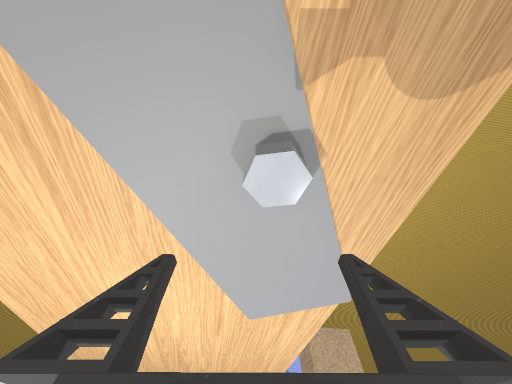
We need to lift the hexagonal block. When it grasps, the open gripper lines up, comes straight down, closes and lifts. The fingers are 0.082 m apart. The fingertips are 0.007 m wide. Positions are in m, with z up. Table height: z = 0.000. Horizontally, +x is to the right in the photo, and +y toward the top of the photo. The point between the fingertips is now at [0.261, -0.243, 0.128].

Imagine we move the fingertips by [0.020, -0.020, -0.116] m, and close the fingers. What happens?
It's held firmly, and lifts cleanly.

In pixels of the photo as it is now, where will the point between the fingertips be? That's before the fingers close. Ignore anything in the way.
[275, 178]

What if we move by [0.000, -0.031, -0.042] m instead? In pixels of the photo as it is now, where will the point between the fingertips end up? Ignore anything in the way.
[257, 238]

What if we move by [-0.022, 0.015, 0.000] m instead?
[208, 237]

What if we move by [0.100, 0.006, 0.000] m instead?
[463, 250]

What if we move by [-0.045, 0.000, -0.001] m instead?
[169, 255]

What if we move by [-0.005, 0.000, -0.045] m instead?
[250, 204]

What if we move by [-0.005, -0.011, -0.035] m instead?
[250, 225]

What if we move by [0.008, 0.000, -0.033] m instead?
[269, 215]

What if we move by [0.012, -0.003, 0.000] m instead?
[281, 262]
